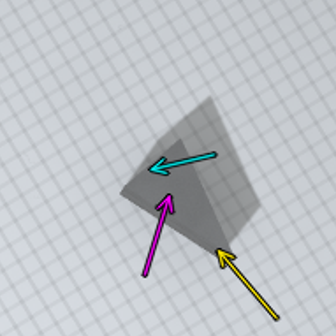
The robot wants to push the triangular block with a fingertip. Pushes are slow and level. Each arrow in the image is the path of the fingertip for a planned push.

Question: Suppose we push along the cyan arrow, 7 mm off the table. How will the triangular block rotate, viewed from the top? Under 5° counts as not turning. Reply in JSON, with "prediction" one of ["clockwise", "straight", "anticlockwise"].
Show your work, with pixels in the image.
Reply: The push goes from [214, 154] to [151, 169].
In the image, it goes mostly left.
The center of mass is at [174, 197]. Projected to the push's height, it's at [170, 199].
The push's line passes above the center of mass.
Pushing left, above the center of mass, turns it counterclockwise.
Answer: {"prediction": "anticlockwise"}
